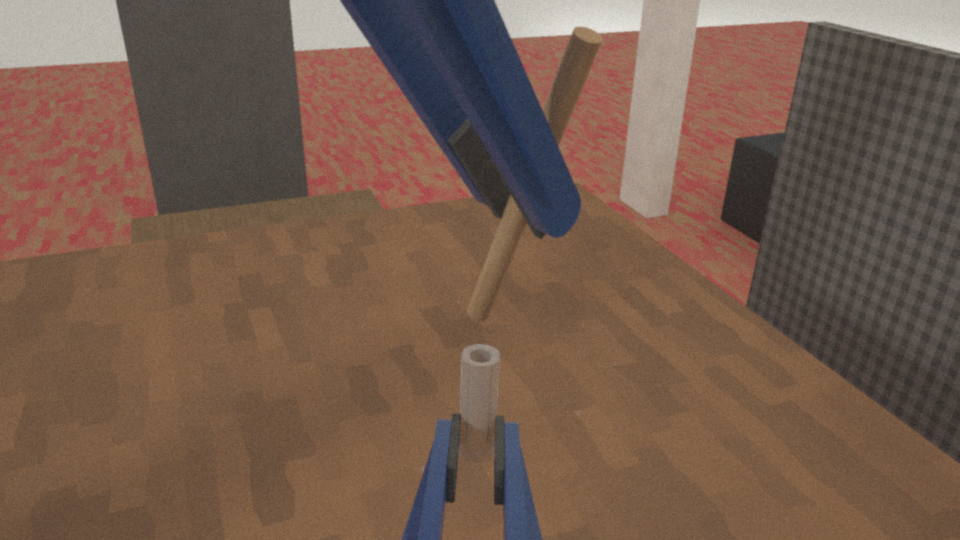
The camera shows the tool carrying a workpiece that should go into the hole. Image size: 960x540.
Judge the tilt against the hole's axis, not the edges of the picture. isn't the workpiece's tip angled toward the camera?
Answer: no
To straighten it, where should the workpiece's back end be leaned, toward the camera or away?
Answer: It should be leaned away from the camera.
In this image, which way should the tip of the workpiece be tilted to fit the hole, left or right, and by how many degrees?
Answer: Right, 13 degrees
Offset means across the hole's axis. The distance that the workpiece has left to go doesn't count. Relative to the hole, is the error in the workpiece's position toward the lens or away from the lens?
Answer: Toward the lens
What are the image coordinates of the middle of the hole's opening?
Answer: (480, 354)
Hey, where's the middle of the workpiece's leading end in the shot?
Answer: (477, 312)
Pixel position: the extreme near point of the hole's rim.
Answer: (480, 361)
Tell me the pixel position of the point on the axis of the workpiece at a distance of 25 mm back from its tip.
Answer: (509, 232)
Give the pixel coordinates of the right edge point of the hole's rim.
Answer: (492, 355)
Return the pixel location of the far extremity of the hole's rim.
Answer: (481, 348)
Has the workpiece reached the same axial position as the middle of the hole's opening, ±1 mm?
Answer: No
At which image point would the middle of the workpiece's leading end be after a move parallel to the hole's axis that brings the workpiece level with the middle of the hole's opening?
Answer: (476, 357)
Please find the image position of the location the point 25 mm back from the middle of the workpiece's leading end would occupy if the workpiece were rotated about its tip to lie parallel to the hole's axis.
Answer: (481, 210)
